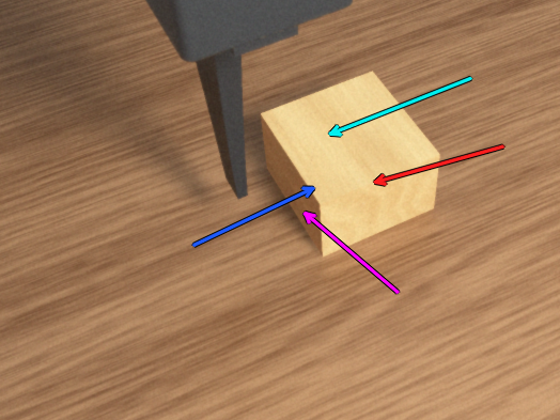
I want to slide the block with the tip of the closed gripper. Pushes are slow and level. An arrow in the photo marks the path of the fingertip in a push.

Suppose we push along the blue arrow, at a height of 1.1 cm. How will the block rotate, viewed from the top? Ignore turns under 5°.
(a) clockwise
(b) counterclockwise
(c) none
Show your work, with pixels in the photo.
The push goes from [194, 244] to [312, 188].
In the photo, it goes mostly right.
The center of mass is at [348, 161]. Projected to the push's height, it's at [348, 171].
The push's line passes through the center of mass.
Pushing right, through the center of mass, slides it with almost no turn.
Answer: c
